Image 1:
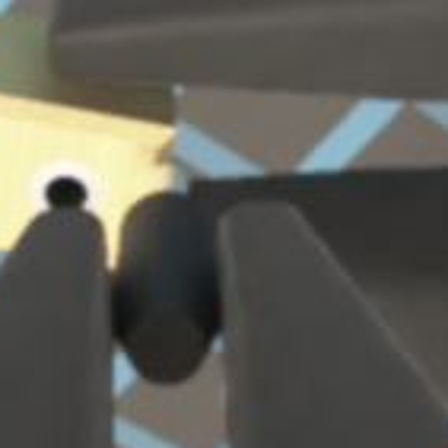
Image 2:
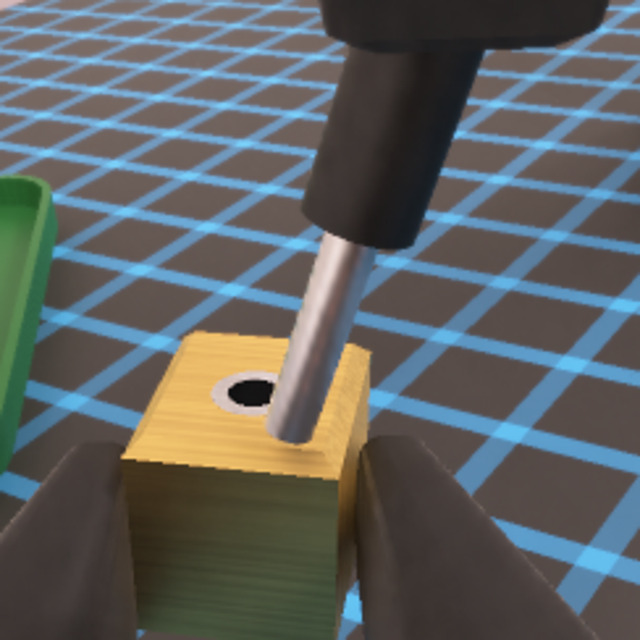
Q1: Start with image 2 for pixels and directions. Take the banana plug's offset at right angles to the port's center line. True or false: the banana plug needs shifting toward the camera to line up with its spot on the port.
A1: False
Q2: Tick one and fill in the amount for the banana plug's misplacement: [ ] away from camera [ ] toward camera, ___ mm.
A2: Toward camera, 10 mm
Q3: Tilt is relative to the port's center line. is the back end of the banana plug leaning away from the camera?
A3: yes
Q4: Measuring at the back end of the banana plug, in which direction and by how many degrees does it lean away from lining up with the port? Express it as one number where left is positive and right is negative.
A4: -16.4°
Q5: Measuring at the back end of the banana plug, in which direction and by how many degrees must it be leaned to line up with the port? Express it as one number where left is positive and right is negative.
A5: +16.4°
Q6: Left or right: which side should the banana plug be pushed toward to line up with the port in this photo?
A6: left
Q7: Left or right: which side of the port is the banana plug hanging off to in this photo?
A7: right
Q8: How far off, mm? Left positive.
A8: -3 mm
